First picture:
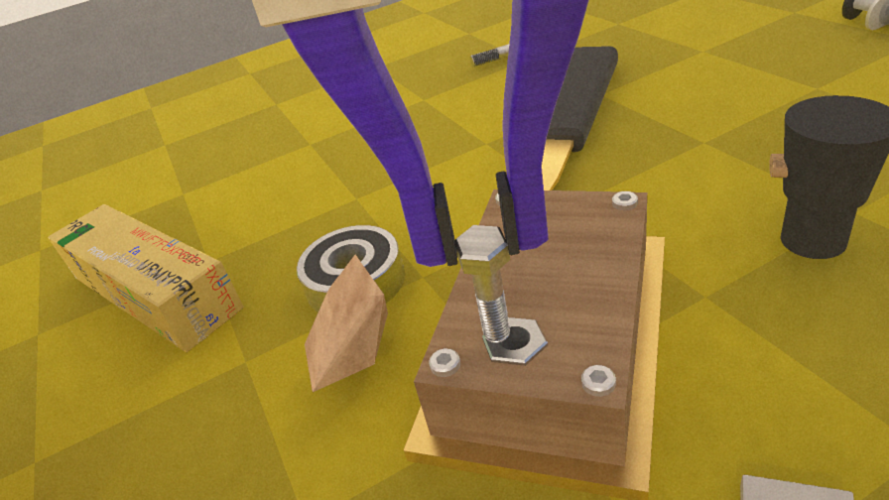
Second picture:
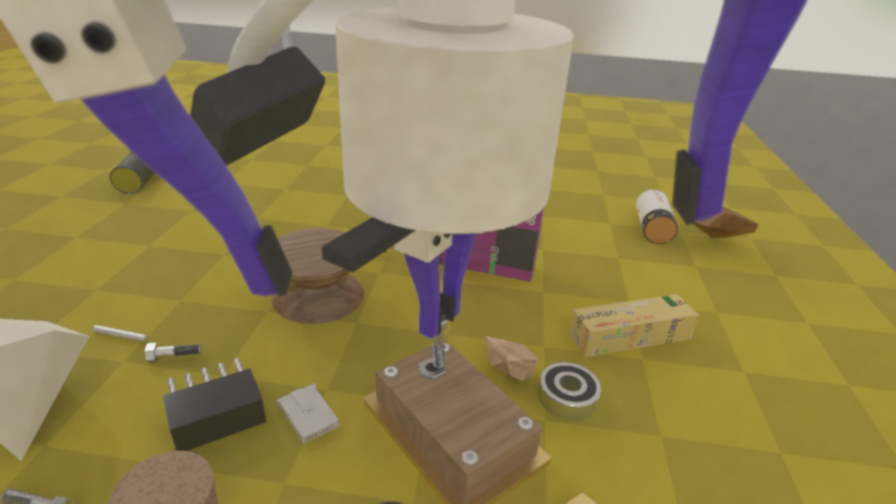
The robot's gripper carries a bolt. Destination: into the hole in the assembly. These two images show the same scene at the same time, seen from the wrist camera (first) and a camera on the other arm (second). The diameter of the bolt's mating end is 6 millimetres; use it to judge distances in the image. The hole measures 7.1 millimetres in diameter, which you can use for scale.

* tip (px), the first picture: (496, 332)
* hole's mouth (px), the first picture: (514, 337)
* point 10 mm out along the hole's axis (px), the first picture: (509, 304)
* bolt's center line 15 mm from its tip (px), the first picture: (488, 286)
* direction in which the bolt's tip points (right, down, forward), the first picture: [0.17, 0.72, 0.68]
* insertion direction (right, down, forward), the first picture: [0.17, 0.78, 0.61]
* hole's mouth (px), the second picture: (432, 367)
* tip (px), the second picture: (439, 364)
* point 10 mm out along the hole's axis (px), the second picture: (432, 352)
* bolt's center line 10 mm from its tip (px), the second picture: (438, 348)
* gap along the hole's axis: 0.4 mm
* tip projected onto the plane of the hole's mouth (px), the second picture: (439, 364)
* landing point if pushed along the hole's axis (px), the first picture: (497, 333)
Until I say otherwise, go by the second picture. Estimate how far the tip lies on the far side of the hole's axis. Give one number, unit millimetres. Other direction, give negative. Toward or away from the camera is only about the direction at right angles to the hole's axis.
1.9
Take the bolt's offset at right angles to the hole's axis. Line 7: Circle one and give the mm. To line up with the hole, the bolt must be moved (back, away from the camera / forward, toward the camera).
Forward, toward the camera, 1.9 mm
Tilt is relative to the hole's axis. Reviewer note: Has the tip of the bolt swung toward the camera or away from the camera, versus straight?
The tip has swung 2.9° toward the camera.
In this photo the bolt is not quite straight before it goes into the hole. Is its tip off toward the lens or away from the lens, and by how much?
Toward the lens, 2.9°
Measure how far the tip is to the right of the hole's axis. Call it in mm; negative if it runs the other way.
3.6
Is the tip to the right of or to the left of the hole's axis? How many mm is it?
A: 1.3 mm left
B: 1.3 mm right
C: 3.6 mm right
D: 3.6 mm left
C
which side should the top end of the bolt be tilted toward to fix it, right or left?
right
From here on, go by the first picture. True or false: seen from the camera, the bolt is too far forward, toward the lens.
False
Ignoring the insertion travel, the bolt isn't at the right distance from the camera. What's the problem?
It's too far from the camera.
